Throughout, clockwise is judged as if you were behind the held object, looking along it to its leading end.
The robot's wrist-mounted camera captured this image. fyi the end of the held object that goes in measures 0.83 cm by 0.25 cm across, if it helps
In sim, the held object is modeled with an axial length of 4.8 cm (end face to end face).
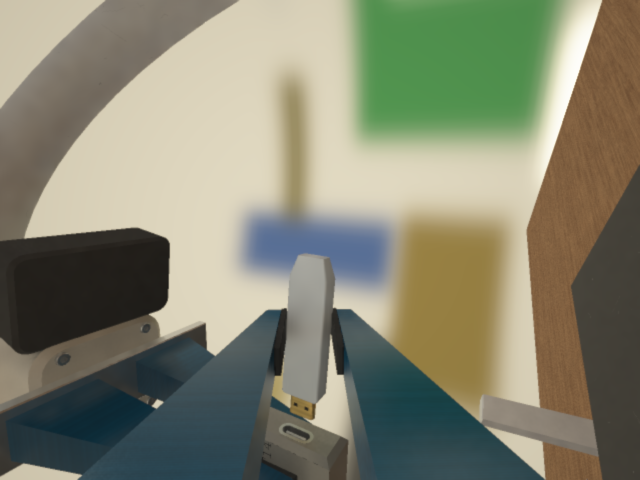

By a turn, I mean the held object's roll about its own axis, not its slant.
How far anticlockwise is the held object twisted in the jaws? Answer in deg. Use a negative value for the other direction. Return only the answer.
-29
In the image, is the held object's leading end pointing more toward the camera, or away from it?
away
